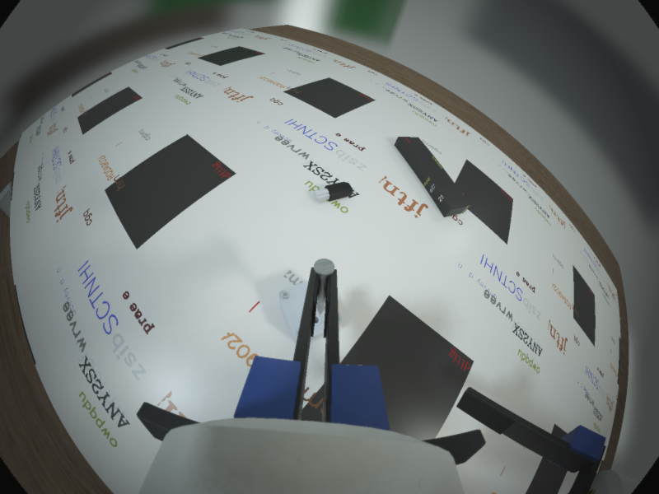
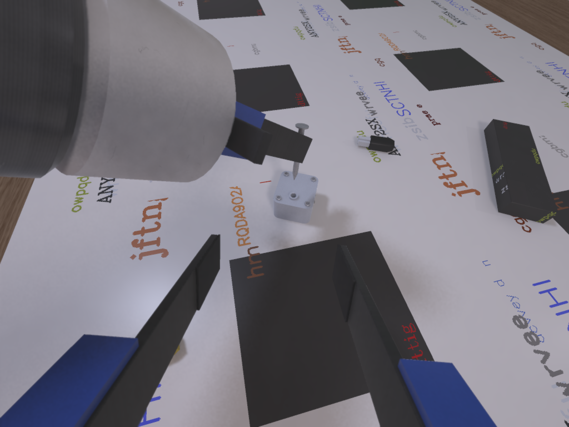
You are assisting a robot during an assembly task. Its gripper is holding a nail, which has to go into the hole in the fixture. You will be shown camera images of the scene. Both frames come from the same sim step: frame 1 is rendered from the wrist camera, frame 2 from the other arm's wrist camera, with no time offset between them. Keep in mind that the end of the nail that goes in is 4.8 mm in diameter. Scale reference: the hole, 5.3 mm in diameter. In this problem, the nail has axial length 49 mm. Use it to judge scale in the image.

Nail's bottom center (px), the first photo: (320, 314)
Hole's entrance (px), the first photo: (315, 319)
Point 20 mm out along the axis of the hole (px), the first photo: (319, 313)
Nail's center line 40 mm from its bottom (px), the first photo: (323, 277)
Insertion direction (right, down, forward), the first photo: [-0.20, 0.49, 0.85]
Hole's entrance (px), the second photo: (293, 195)
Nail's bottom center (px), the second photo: (294, 179)
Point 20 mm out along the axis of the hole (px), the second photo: (294, 181)
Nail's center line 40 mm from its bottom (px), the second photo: (300, 136)
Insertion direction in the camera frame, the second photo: [-0.02, 0.55, 0.83]
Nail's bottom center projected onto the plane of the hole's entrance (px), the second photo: (292, 195)
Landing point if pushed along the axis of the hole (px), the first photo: (315, 321)
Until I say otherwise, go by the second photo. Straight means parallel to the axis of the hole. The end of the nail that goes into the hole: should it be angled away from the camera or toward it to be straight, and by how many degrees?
Away from the camera, 18°
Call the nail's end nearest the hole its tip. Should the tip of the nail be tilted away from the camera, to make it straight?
Yes
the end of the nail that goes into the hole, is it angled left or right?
left
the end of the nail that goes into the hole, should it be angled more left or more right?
right
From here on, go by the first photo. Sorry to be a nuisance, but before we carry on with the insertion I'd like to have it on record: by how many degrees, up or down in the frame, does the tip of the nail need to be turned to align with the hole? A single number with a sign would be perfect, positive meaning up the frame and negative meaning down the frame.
+16°
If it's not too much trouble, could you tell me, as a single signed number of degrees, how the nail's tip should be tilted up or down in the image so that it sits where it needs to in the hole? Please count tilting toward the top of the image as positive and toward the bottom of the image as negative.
+16°
